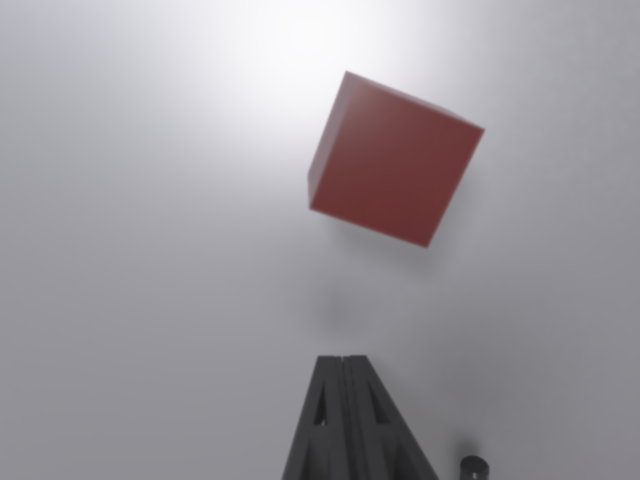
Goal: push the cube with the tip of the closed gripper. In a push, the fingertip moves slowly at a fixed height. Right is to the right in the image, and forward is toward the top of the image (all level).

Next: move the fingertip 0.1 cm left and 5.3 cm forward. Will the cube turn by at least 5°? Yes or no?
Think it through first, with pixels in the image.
The push goes from (341, 372) to (339, 171).
In the image, it goes mostly up.
The center of mass is at (384, 154).
The push's line passes left of the center of mass.
Pushing up, left of the center of mass, turns it clockwise.
Answer: Yes

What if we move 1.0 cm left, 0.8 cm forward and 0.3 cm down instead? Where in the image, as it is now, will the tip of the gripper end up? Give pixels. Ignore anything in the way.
(301, 340)
